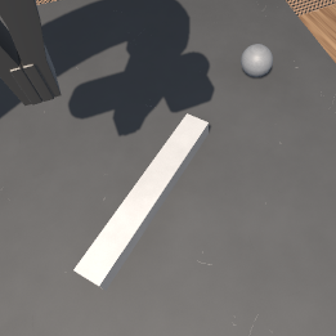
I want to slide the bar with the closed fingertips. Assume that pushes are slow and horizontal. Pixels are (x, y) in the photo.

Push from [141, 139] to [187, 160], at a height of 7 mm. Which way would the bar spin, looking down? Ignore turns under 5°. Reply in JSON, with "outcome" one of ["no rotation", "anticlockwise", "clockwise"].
{"outcome": "clockwise"}
